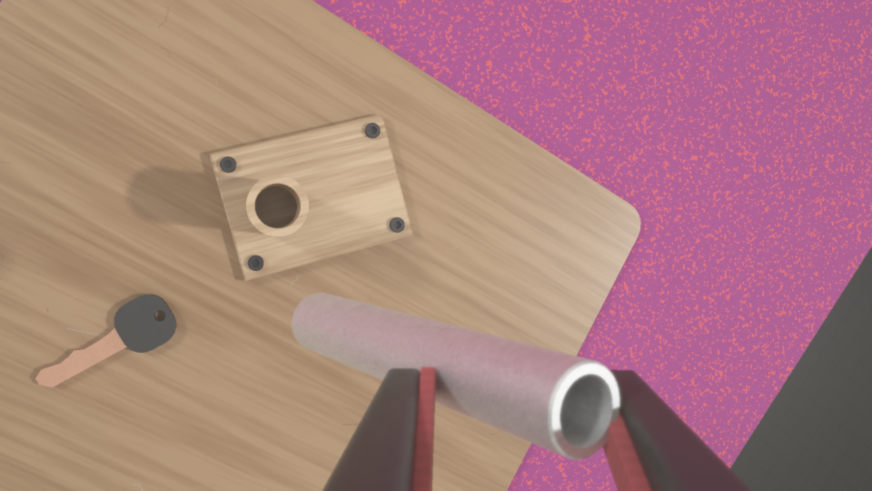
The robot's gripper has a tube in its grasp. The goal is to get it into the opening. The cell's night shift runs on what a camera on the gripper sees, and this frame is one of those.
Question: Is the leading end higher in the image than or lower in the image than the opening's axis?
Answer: lower

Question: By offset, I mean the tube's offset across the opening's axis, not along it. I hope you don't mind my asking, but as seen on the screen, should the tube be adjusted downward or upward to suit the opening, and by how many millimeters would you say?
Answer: Upward, 28.8 mm

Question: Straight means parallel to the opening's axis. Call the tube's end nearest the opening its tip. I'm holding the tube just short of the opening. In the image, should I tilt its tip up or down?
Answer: Down

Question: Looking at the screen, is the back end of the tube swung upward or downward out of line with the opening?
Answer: downward
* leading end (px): x=319, y=321
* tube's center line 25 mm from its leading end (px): x=369, y=338
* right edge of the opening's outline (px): x=300, y=206

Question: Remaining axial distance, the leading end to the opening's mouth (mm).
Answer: Hard to tell when looking along the axis: about 52 to 77 mm. A look from the side would settle it.
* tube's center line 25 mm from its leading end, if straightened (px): x=330, y=337
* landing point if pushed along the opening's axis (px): x=300, y=295
